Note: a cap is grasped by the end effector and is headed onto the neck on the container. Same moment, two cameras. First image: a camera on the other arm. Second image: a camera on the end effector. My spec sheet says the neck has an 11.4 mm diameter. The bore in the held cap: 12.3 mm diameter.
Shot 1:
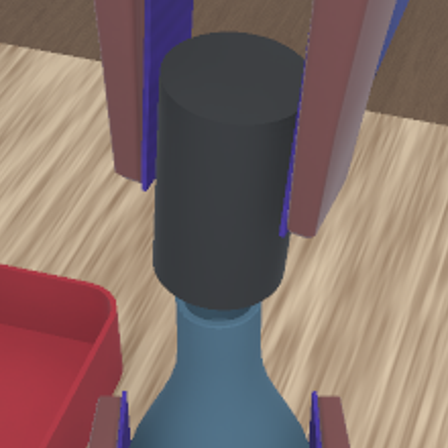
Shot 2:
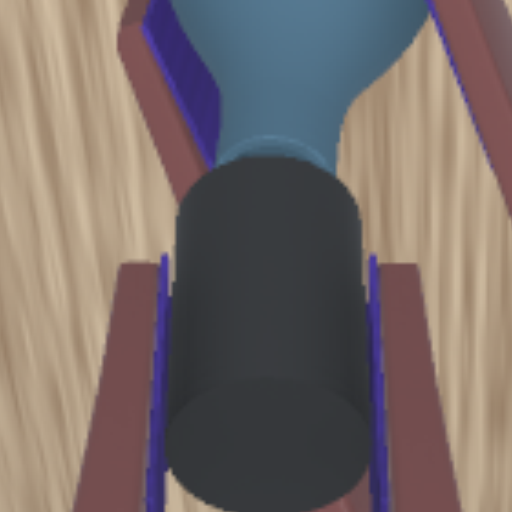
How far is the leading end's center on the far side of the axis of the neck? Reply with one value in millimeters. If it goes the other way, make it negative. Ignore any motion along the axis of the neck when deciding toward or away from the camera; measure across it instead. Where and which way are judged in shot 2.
0.0
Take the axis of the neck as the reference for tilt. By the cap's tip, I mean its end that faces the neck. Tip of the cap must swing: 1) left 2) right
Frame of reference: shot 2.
2
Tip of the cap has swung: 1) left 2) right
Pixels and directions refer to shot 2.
1
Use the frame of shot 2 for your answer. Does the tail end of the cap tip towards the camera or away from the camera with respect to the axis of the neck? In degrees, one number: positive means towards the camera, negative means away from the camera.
0
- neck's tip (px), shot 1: (218, 296)
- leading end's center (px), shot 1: (218, 264)
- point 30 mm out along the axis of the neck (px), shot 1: (217, 97)
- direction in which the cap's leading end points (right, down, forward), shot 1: [-0.08, 0.61, 0.79]
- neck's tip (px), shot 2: (273, 185)
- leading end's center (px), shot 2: (268, 225)
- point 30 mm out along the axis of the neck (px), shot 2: (243, 420)
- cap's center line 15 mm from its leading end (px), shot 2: (268, 340)
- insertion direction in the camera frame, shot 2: [0.09, -0.69, 0.71]
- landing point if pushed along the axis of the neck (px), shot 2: (273, 185)
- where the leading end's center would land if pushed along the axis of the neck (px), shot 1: (218, 296)
